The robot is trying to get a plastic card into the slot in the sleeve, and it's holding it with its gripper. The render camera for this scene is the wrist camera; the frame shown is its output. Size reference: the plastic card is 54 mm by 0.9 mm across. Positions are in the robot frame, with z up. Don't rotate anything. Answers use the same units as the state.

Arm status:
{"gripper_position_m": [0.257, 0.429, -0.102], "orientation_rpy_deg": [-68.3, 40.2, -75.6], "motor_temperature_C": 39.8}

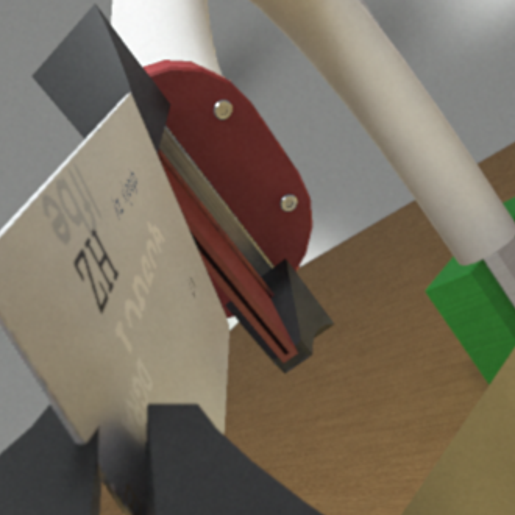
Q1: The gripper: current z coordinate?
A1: -0.102 m
